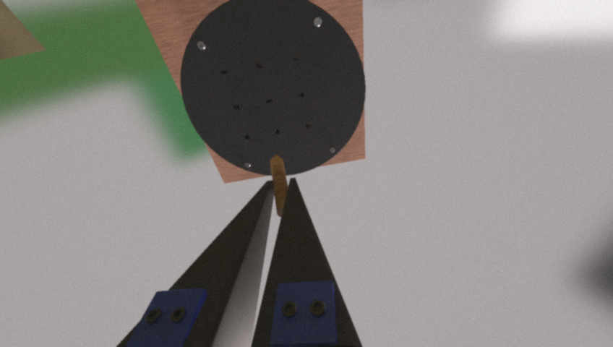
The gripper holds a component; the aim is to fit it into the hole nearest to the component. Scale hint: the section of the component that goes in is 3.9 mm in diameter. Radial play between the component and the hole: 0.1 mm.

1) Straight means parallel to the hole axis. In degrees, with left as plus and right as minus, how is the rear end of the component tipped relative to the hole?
-7°
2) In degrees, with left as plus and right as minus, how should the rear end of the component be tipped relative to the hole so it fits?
+7°
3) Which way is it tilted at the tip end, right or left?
left
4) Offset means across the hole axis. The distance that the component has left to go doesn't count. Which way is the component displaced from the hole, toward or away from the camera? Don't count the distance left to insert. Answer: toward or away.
away
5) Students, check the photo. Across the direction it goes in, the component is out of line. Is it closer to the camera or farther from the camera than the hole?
Farther
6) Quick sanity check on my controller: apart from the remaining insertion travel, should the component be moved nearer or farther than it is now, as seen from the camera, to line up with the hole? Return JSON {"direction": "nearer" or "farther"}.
{"direction": "nearer"}
